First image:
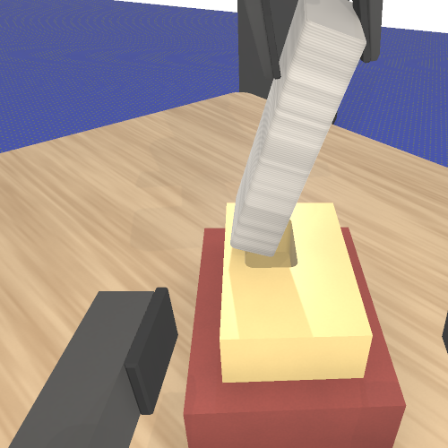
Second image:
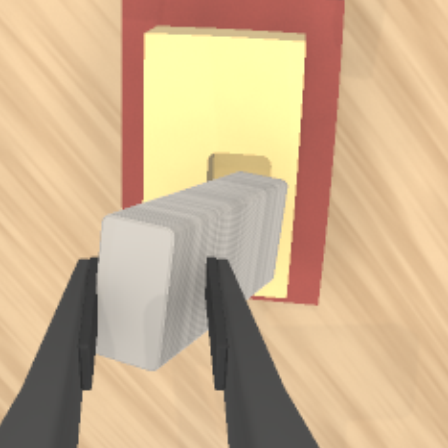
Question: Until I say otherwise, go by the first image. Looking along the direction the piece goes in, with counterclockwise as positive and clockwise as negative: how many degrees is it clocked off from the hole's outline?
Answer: -3°

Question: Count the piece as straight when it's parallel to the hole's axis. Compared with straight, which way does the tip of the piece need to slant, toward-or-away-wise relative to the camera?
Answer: Toward the camera

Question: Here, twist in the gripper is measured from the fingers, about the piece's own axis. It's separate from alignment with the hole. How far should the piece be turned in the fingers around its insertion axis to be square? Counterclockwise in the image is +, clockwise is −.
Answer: 7°

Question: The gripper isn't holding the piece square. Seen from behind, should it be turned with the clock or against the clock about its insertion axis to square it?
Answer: It should be turned against the clock.

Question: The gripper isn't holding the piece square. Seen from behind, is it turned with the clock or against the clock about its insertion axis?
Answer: It's turned with the clock.

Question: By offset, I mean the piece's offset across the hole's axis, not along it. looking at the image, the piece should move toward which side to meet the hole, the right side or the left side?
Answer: the right side

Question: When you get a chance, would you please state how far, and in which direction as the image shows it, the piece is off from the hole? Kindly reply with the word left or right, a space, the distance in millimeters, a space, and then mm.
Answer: left 6 mm

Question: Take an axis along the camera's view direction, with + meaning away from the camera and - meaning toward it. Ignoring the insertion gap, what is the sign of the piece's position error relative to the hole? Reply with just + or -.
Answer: +

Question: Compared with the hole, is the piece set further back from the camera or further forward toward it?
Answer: Further back

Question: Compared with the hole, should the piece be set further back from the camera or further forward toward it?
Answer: Further forward

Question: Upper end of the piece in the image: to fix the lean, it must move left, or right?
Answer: left
